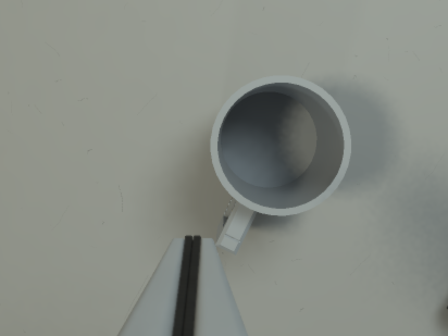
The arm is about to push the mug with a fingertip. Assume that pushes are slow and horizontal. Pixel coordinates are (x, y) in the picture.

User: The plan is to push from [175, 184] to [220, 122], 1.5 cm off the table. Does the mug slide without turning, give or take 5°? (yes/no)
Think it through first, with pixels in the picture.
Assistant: In the picture, it goes mostly up.
The center of mass is at [267, 151].
The push's line passes left of the center of mass.
Pushing up, left of the center of mass, turns it clockwise.
Answer: no
